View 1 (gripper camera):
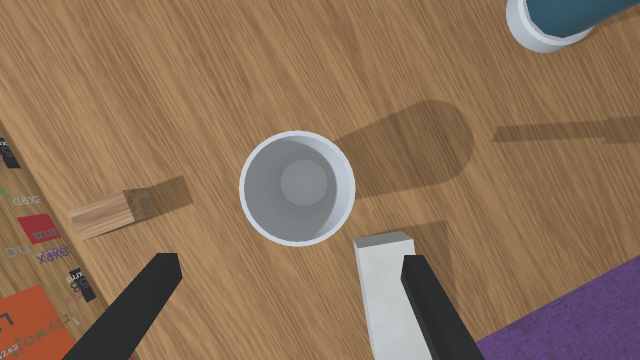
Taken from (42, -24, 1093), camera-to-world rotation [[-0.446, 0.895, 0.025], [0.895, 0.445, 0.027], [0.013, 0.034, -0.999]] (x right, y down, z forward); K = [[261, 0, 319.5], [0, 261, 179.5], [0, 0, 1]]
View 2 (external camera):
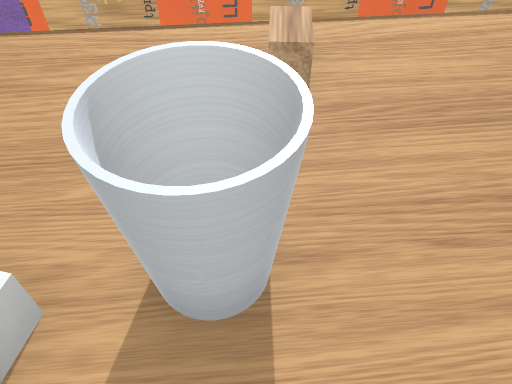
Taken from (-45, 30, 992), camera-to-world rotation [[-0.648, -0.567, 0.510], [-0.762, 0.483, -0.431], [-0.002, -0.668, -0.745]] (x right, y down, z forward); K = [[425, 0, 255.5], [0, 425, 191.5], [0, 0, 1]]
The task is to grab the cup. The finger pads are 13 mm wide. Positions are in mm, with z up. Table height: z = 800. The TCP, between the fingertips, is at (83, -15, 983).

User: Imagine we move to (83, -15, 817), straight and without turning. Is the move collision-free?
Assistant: Yes.

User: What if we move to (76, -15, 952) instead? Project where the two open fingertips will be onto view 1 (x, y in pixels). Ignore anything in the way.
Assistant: (215, 233) and (388, 234)

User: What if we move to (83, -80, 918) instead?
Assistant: (142, 187) and (284, 188)

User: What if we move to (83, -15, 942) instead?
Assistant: (217, 239) and (378, 240)

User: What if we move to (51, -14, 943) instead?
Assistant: (243, 191) and (406, 193)

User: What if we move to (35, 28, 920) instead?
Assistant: (320, 195) and (461, 197)

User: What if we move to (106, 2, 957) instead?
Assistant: (217, 299) and (395, 300)

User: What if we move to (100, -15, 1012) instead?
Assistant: (108, 346) and (407, 347)
